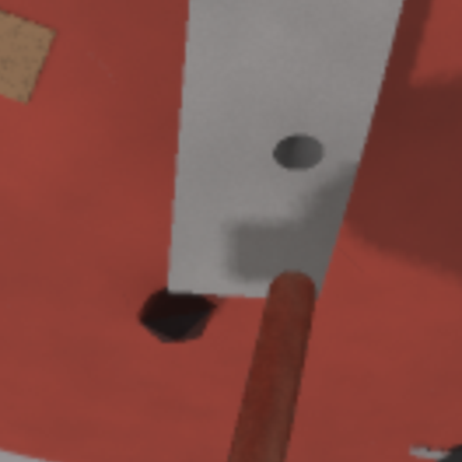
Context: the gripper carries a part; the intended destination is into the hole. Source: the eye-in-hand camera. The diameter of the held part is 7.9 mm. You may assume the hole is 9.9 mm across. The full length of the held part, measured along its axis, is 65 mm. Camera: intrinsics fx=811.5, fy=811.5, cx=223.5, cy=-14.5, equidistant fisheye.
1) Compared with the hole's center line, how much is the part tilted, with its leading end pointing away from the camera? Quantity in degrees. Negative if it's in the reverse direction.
2

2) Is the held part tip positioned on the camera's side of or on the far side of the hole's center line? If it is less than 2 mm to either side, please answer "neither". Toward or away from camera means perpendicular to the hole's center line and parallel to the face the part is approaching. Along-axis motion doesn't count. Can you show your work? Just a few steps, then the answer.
Leading end at (295, 276), hole at (298, 153)
Gap along the axis ≈ 31.9 mm
Pushed straight in, it lands at (288, 141)
Its miss has a component of 12.1 px towards the camera
Scale that way ≈ 3.66 px/mm
Offset = 12.1 / 3.66 = 3.3 mm
So: camera's side

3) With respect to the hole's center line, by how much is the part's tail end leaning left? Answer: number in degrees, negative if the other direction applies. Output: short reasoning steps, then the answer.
Leading end at (295, 276)
30 mm back along its center line: (261, 436)
If it were straight, that would be at (304, 441)
The difference has a component of 42.0 px left
At about 7.15 px/mm, that's 42.0 / 7.15 = 5.9 mm
Its tail end leans asin(5.9 / 30) = 11° that way, so its leading end points right
So: 11
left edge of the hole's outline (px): (273, 154)
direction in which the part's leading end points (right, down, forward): [0.21, -0.52, 0.83]
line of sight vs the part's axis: 53°
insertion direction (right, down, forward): [0.02, -0.55, 0.84]
